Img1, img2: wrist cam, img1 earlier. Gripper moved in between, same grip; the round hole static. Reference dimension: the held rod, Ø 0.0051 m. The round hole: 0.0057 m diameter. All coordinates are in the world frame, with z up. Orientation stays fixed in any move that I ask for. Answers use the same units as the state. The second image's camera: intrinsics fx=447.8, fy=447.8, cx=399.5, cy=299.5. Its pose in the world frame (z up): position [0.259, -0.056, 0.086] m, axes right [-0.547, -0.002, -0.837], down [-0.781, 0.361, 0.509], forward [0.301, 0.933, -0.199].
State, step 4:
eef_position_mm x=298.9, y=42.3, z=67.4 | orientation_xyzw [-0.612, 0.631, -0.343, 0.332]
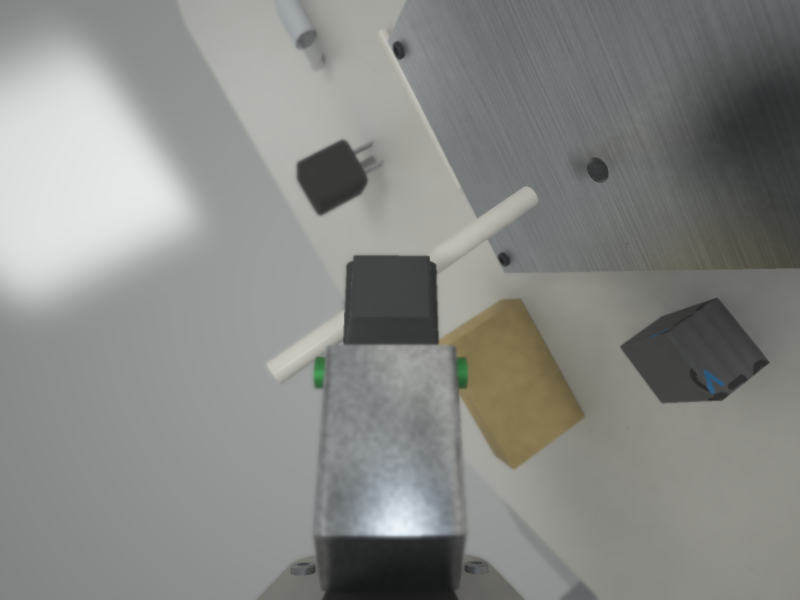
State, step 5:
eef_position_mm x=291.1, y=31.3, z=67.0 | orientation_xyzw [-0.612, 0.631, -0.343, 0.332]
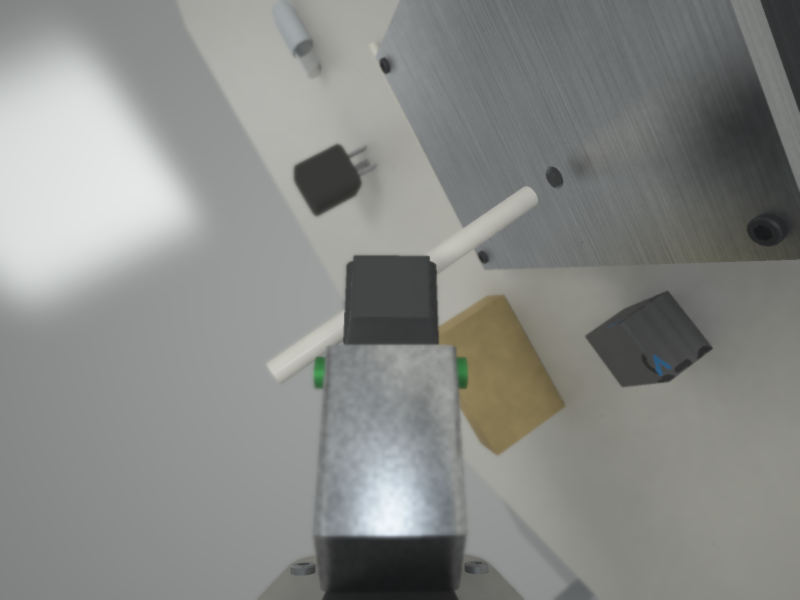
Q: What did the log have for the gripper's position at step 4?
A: x=298.9, y=42.3, z=67.4
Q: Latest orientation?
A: [-0.612, 0.631, -0.343, 0.332]
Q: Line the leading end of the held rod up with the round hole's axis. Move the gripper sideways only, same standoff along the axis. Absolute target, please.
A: x=291.7, y=30.7, z=67.0
